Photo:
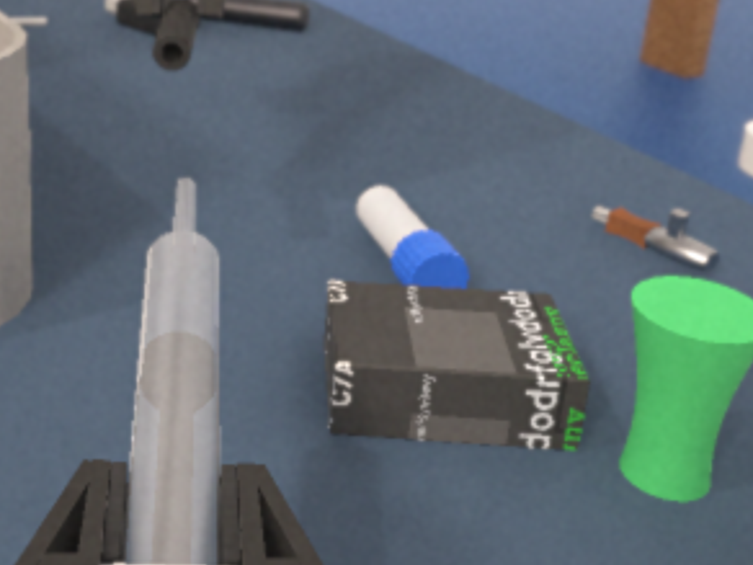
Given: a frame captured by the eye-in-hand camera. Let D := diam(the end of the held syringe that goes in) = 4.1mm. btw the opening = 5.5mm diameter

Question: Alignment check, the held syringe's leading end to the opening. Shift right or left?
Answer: Left

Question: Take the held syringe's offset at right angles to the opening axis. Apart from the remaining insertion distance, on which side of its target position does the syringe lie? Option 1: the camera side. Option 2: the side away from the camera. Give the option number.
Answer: 2

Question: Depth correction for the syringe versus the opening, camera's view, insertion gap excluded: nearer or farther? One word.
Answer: nearer

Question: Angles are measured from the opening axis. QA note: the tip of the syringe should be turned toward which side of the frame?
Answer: Right

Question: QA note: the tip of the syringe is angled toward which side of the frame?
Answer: Left

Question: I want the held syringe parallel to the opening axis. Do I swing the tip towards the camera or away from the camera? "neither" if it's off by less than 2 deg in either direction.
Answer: Away

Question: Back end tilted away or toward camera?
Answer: away

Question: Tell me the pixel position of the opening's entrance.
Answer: (171, 52)

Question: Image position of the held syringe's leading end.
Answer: (185, 184)

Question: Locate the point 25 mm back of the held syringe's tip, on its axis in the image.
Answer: (182, 262)

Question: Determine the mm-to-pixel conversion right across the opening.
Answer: 4.1

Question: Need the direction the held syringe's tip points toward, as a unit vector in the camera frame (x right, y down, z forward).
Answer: [0.02, -0.50, 0.87]

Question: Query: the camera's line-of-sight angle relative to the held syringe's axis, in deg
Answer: 33

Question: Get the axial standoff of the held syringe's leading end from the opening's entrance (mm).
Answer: 64.3

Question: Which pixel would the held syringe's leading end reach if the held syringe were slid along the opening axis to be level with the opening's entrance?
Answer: (203, 81)
